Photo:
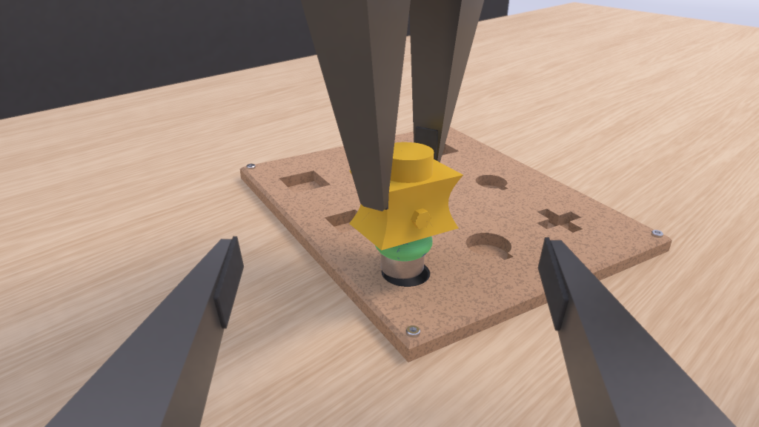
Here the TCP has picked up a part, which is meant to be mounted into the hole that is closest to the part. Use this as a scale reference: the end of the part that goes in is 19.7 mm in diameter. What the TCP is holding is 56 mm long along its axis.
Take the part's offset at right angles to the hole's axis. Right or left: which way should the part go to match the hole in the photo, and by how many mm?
Right, 1.8 mm
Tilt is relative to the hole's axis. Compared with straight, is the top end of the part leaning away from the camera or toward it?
Away
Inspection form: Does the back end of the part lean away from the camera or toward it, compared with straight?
The back end leans 3° away from the camera.
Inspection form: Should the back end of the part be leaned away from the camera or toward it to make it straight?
The back end should be leaned 3° toward the camera.
